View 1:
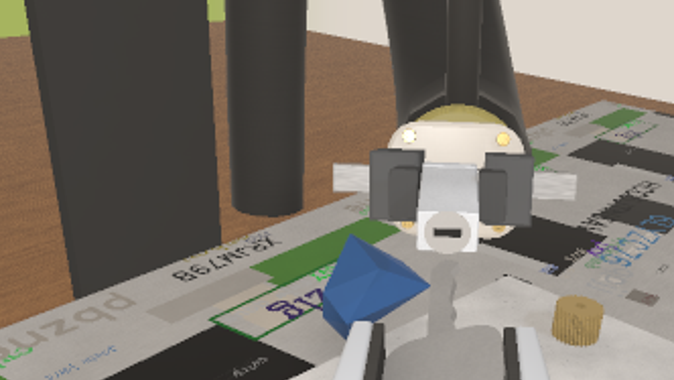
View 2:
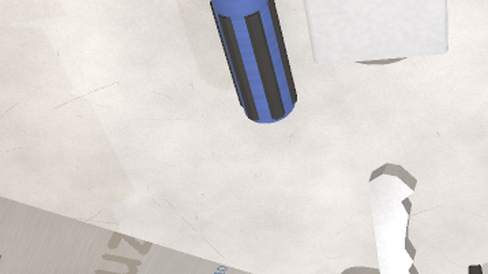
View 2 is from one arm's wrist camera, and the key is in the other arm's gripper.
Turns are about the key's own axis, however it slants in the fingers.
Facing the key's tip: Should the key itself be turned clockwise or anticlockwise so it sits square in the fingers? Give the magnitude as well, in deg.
Anticlockwise, 19 deg

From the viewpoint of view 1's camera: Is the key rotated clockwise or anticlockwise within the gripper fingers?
Anticlockwise

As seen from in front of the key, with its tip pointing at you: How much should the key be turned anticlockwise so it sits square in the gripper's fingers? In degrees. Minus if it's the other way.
19

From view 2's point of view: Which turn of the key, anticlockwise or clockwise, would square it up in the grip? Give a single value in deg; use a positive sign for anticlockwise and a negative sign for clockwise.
19
